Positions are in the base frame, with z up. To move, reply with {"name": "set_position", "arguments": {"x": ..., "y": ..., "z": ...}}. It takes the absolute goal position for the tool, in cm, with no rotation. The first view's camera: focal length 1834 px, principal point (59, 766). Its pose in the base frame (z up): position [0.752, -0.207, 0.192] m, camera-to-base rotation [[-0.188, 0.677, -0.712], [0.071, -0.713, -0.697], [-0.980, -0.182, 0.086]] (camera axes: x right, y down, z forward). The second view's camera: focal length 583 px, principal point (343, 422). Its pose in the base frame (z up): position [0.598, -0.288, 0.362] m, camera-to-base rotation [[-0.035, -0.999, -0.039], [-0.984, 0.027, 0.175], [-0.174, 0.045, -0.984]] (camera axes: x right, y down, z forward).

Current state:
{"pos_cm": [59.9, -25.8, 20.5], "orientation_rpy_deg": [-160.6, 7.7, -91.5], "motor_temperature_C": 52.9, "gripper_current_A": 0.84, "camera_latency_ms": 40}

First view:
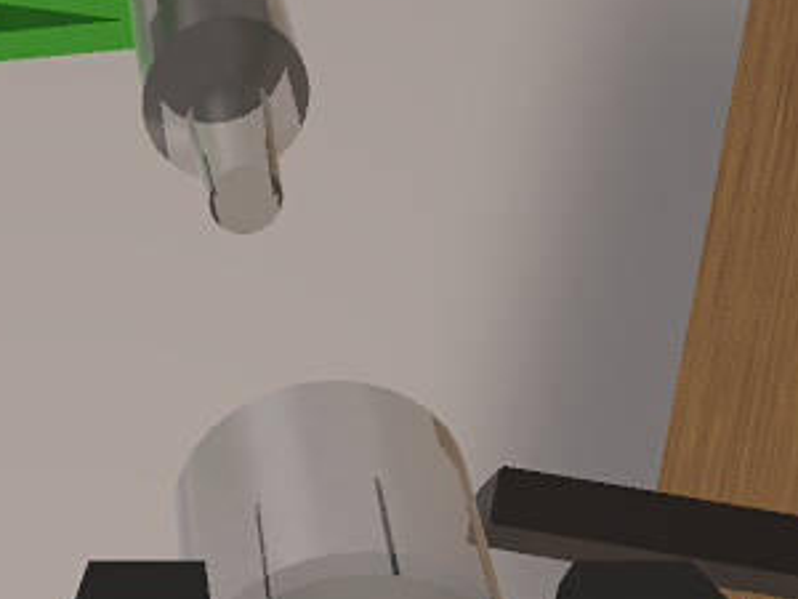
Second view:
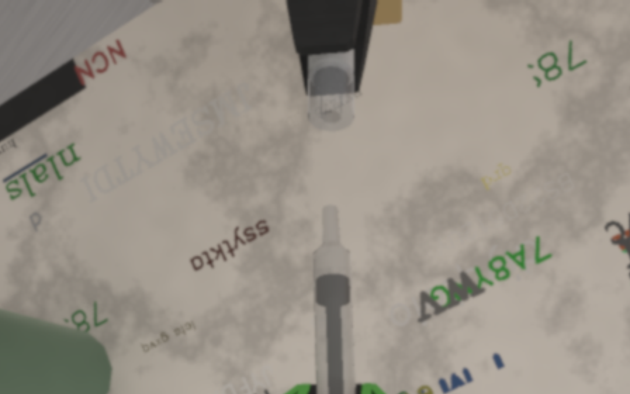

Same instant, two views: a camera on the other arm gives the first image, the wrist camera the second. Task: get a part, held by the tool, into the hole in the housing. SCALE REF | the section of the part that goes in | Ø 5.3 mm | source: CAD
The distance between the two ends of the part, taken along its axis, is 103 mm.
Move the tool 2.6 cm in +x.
{"name": "set_position", "arguments": {"x": 62.5, "y": -25.8, "z": 20.5}}
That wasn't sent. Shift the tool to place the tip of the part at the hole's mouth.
{"name": "set_position", "arguments": {"x": 62.8, "y": -25.8, "z": 19.8}}
